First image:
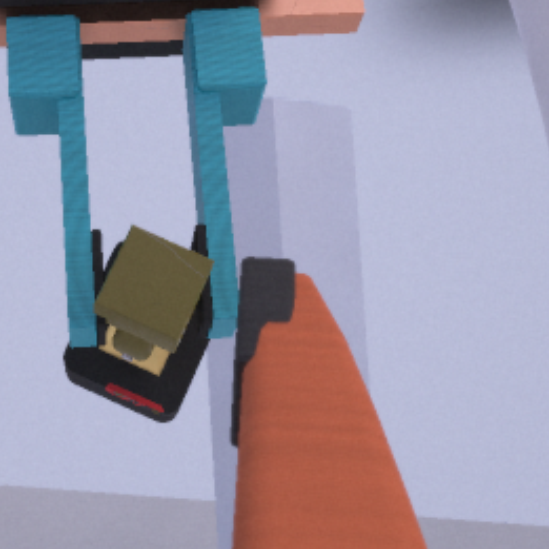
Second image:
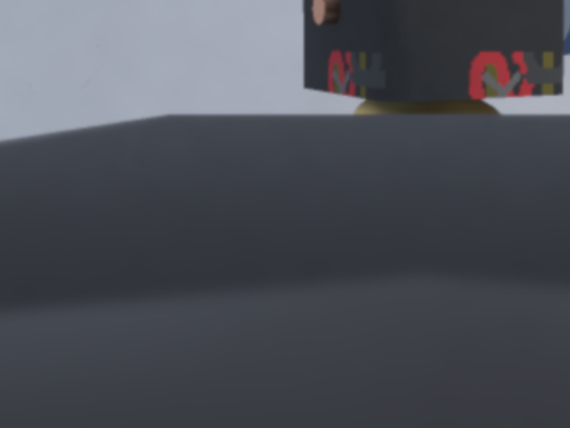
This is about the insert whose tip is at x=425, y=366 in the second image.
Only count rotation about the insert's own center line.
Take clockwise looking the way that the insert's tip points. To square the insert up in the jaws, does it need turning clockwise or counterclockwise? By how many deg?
28 degrees clockwise
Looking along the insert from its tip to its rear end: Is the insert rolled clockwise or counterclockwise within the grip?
Clockwise
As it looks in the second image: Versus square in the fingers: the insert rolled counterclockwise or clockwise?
Counterclockwise
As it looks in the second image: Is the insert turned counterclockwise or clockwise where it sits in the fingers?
Counterclockwise
